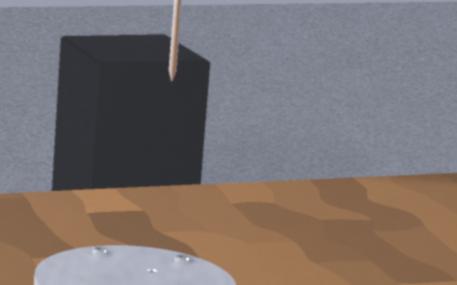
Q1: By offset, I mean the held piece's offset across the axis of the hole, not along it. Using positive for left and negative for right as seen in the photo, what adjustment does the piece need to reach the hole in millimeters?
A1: +2.1 mm
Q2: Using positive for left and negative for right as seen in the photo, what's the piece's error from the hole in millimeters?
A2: -2.1 mm
